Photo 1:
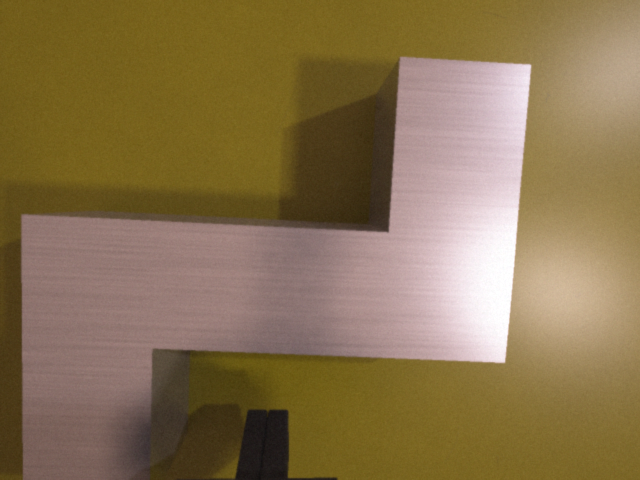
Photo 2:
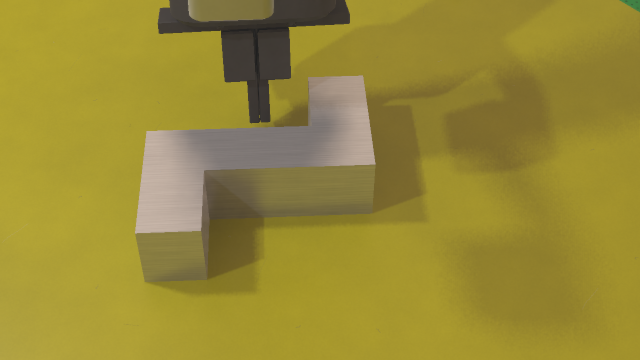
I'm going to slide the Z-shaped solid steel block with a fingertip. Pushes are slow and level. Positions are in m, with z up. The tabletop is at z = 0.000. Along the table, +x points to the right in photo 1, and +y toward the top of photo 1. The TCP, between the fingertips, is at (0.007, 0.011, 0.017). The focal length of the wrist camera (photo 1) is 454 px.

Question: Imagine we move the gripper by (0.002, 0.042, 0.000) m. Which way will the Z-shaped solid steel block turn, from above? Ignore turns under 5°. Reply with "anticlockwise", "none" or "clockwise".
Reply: none

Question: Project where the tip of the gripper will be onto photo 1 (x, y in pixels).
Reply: (275, 274)

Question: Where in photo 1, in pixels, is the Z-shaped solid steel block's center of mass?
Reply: (275, 277)

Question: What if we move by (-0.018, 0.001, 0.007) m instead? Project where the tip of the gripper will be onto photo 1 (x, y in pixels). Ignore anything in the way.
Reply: (195, 444)
